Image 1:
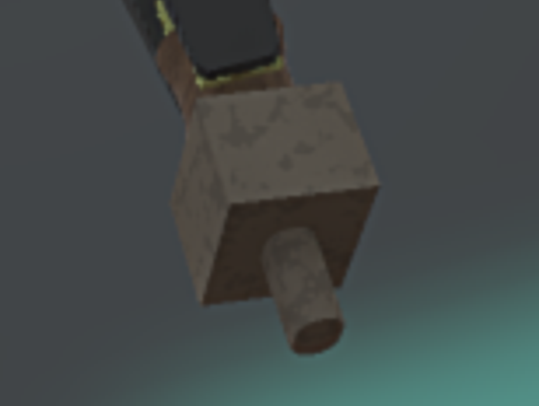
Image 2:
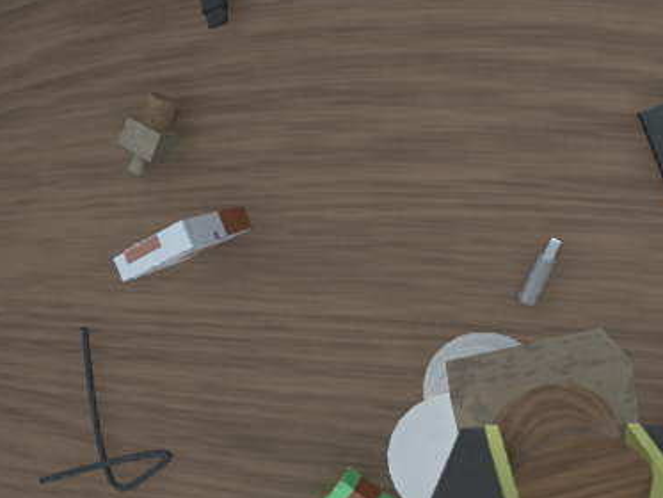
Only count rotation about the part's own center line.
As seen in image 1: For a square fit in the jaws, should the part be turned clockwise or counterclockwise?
counterclockwise
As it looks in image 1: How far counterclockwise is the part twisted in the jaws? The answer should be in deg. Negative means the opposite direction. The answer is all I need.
-13
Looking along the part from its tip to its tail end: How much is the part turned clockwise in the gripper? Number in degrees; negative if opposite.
+13
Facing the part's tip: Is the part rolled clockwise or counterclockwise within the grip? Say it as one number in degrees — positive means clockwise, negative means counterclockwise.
+13
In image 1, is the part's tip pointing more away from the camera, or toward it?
toward
